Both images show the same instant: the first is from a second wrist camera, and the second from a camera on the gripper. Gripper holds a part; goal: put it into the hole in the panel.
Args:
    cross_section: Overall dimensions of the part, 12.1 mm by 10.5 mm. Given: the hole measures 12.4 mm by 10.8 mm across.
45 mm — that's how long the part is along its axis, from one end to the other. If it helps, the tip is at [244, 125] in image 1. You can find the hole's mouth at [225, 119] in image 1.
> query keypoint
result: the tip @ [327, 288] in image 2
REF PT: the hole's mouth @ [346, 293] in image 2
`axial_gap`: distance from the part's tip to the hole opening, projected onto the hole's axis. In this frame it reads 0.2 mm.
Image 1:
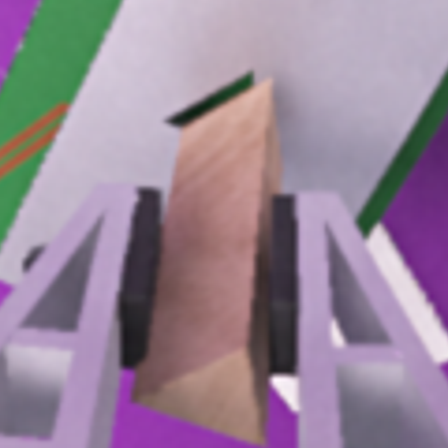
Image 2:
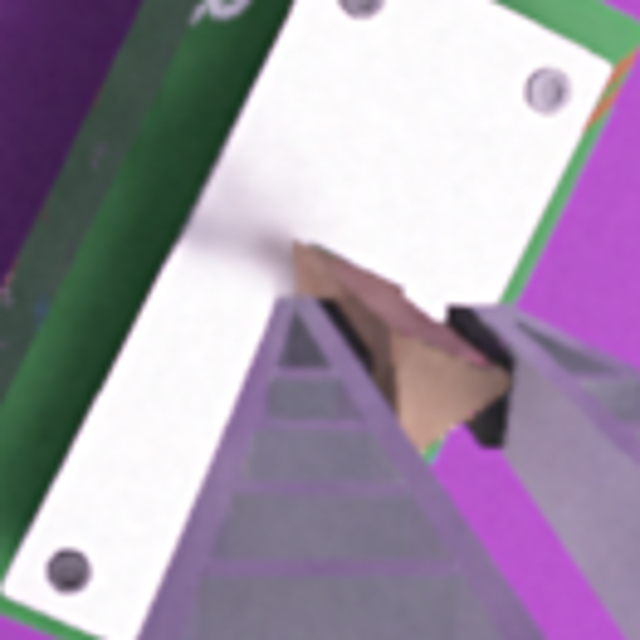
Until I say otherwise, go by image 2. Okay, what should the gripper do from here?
Move the part 2.1 mm to the right and 0.6 mm toward the bottom of the picture. Then slide it straight in.
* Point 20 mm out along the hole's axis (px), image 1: [213, 222]
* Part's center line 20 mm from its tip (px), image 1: [232, 231]
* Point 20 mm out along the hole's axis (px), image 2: [387, 335]
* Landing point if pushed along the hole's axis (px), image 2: [327, 287]
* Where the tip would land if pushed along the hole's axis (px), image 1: [245, 124]
